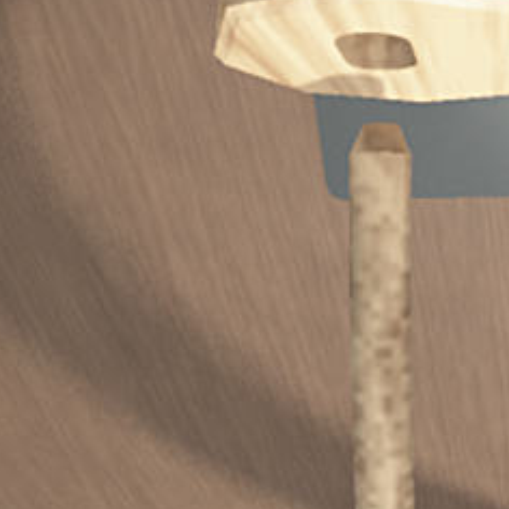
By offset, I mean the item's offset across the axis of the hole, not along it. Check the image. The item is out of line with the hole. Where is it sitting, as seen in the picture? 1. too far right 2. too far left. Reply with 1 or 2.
1

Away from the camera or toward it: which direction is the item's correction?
Toward the camera.

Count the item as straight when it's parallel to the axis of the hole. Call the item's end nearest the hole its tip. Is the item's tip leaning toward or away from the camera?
It's leaning toward the camera.
